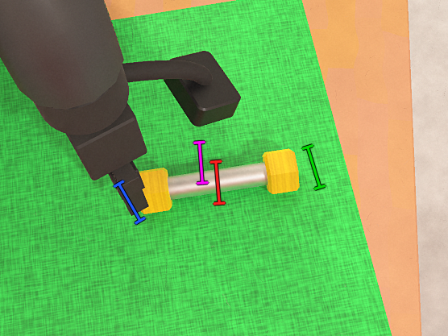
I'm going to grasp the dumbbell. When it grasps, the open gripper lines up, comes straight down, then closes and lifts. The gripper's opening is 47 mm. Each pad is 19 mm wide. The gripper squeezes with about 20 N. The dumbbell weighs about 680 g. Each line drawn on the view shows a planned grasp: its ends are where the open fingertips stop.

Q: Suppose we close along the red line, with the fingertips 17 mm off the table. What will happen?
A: It's held firmly, and lifts cleanly.
